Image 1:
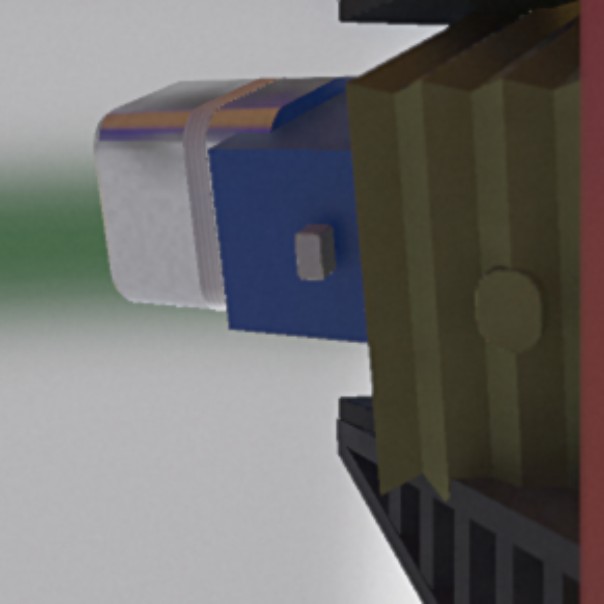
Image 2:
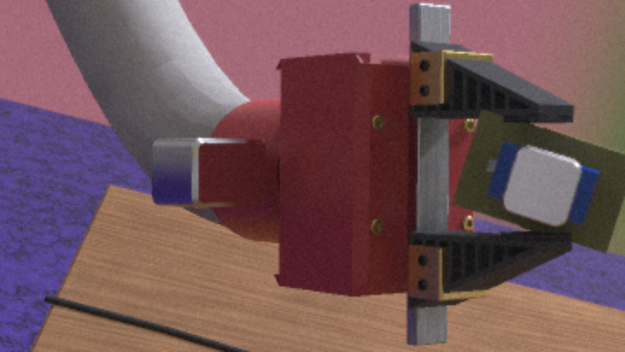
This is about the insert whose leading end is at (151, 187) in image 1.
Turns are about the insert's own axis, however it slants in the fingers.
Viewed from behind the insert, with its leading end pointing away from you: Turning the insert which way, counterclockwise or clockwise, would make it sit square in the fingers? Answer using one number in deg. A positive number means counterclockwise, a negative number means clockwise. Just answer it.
-17.1

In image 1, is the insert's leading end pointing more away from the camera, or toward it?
Away
